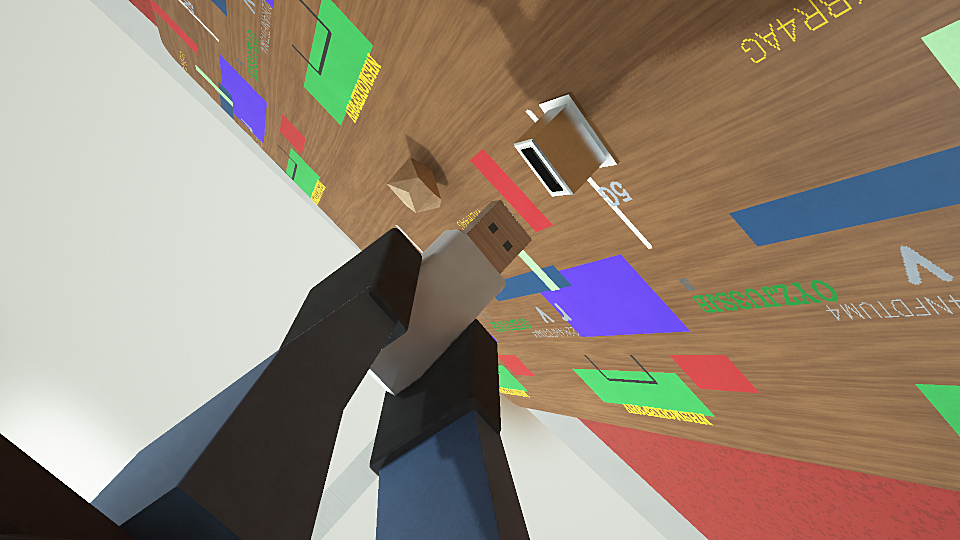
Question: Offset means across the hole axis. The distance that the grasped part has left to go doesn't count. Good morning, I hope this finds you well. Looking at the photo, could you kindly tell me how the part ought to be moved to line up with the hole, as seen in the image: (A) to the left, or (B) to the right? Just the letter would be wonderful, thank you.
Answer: A
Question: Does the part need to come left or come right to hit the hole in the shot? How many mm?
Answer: Left, 3.1 mm
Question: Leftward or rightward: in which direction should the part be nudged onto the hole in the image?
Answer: Leftward
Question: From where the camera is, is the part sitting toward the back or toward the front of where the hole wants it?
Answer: back
